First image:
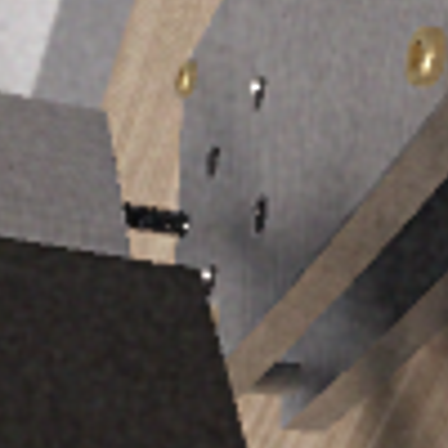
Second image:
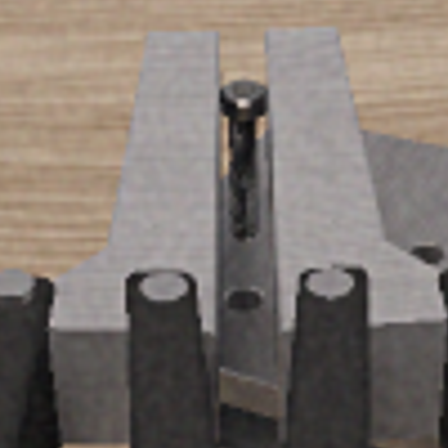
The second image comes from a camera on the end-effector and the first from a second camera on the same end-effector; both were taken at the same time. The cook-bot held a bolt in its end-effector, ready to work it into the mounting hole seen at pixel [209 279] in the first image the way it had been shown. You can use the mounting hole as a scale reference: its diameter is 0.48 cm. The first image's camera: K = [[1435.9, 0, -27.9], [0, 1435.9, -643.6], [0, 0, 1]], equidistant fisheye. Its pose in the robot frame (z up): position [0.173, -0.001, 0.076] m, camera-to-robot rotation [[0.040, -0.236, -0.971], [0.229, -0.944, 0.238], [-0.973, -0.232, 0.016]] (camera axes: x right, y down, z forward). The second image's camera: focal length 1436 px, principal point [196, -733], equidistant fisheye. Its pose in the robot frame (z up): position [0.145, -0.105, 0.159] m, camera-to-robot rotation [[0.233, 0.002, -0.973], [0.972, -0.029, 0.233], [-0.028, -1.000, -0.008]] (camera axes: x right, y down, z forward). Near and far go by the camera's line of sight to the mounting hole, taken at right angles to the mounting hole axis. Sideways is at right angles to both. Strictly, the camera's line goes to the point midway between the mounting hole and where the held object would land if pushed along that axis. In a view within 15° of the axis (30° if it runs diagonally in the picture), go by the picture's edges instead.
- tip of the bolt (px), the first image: [185, 225]
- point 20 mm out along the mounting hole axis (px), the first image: [56, 257]
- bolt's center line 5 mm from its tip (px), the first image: [150, 219]
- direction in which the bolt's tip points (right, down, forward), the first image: [0.97, 0.25, -0.02]
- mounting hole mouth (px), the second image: [244, 298]
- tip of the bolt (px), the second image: [243, 234]
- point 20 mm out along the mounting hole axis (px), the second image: [242, 187]
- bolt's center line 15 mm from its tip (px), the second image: [243, 153]
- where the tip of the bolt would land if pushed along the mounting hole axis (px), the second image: [243, 243]
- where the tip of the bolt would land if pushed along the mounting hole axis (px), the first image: [197, 227]
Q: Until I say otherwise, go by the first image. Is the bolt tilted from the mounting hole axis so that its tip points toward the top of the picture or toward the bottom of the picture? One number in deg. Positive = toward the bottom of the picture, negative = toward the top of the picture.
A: 0.8
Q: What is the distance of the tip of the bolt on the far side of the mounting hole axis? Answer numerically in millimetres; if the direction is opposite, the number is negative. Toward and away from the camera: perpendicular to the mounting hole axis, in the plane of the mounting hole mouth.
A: 10.2
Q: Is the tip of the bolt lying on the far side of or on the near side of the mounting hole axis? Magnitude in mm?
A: 10.2 mm to the far side
